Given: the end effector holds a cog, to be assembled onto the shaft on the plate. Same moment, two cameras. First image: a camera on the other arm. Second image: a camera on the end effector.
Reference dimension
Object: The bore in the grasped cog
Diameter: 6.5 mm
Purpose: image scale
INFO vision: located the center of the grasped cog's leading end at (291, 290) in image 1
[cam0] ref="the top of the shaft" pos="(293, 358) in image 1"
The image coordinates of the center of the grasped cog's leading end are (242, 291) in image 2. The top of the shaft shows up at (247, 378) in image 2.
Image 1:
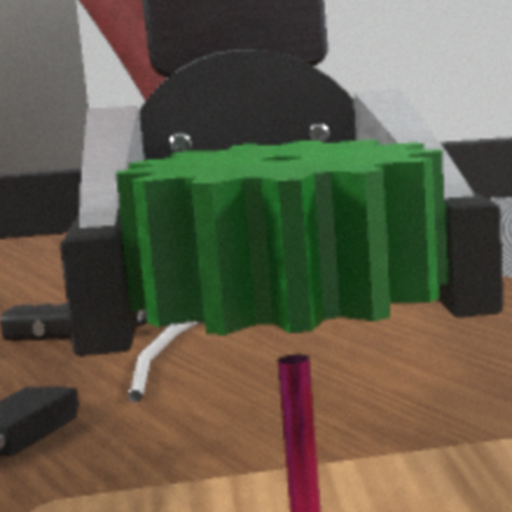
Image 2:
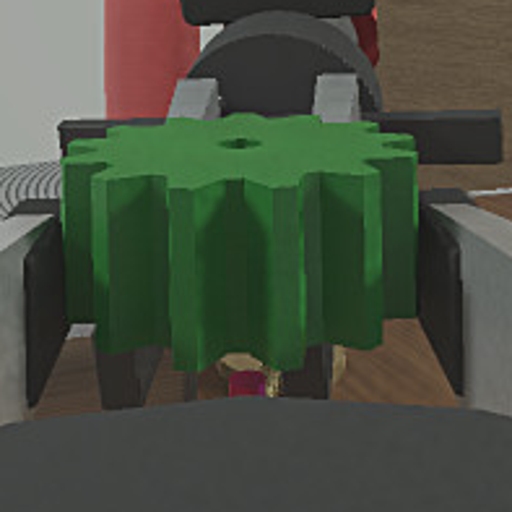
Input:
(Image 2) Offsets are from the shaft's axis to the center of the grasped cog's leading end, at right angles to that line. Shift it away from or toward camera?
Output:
Toward
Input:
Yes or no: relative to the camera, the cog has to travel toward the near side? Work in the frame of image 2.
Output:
Yes
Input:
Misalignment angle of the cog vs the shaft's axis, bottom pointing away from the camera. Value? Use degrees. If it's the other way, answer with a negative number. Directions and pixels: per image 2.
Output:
0
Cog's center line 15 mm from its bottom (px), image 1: (284, 195)
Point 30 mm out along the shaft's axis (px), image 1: (279, 172)
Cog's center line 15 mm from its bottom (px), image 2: (240, 184)
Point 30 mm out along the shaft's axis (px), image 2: (242, 161)
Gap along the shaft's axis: 11.6 mm
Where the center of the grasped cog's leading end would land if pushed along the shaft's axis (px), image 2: (244, 374)
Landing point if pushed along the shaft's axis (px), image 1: (296, 360)
